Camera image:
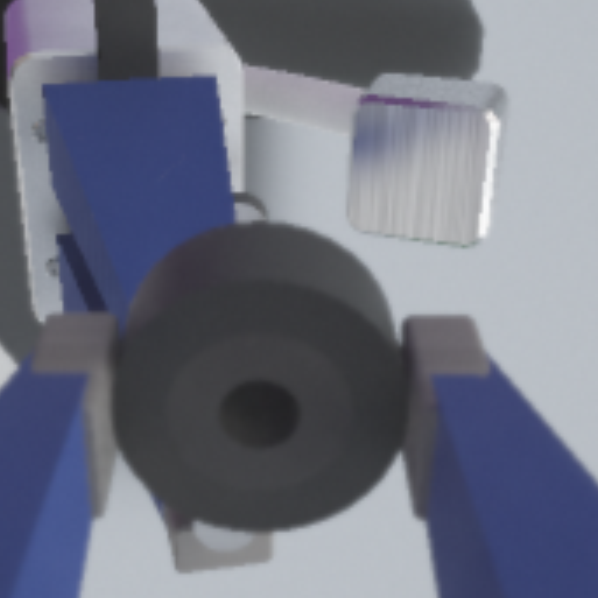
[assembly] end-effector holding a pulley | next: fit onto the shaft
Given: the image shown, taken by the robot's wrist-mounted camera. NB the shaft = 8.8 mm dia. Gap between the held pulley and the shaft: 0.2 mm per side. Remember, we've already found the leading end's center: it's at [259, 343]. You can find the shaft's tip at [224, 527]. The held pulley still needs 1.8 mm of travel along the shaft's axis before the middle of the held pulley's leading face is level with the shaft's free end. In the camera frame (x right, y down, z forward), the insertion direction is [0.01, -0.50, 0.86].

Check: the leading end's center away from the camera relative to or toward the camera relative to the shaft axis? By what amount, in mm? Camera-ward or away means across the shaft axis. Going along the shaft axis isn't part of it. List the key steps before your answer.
Leading end at [259, 343], shaft at [224, 527]
Gap along the axis ≈ 1.8 mm
Pushed straight on, it lands at [259, 336]
Its miss has a component of 191.1 px toward the camera
Scale that way ≈ 6.19 px/mm
Offset = 191.1 / 6.19 = 30.9 mm
So: 30.9 mm toward

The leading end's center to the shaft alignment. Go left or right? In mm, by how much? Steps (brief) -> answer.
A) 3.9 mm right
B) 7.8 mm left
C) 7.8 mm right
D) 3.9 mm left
Leading end at [259, 343], shaft at [224, 527]
Gap along the axis ≈ 1.8 mm
Pushed straight on, it lands at [259, 336]
Its miss has a component of 29.3 px right
Scale that way ≈ 7.44 px/mm
Offset = 29.3 / 7.44 = 3.9 mm
So: D

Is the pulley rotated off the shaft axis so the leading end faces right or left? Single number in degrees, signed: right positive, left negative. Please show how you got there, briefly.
Leading end at [259, 343]
10 mm back along its center line: [259, 384]
If it were straight, that would be at [259, 384]
The difference has a component of 0.0 px right
At about 8.46 px/mm, that's 0.0 / 8.46 = 0.0 mm
Its rear end leans asin(0.0 / 10) = 0° that way
So: 0

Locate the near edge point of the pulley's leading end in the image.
[264, 218]

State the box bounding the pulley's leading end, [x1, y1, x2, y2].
[125, 219, 394, 453]

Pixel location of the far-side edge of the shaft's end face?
[224, 551]

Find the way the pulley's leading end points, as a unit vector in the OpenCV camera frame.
[0.01, -0.50, 0.86]

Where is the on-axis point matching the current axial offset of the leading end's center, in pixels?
[224, 535]

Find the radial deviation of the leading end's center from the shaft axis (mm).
31.1
